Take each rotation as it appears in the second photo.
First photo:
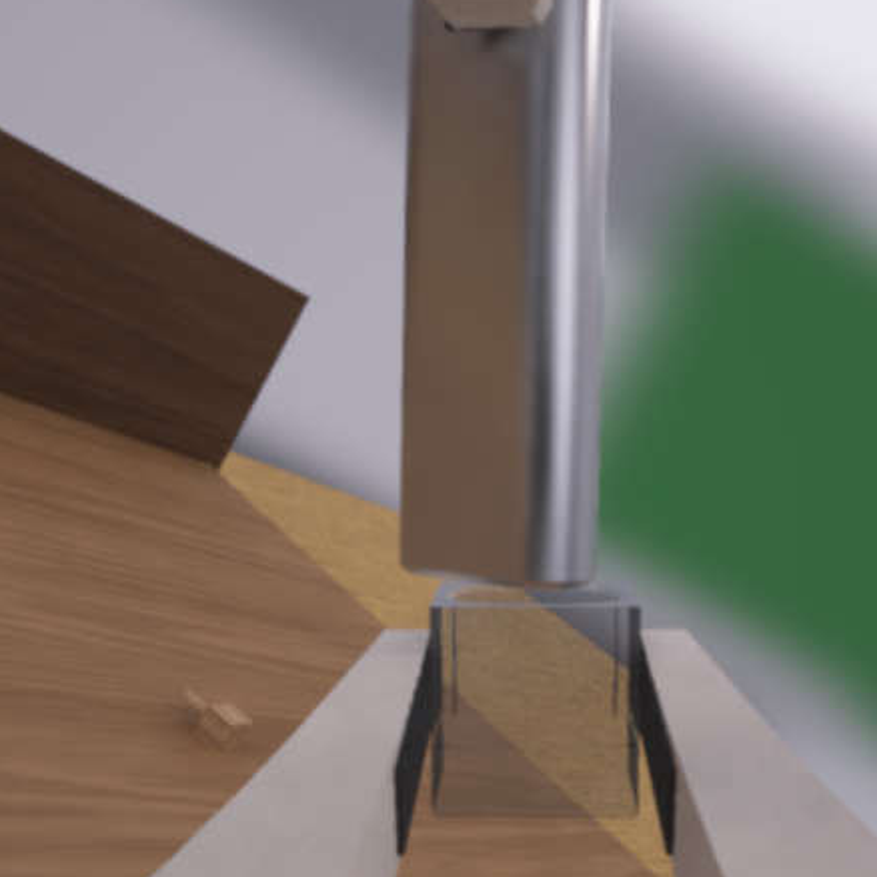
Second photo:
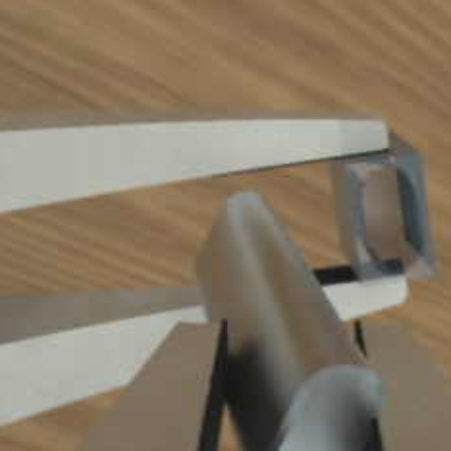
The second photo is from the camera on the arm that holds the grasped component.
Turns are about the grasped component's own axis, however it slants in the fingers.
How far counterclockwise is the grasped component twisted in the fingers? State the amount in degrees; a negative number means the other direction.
-27
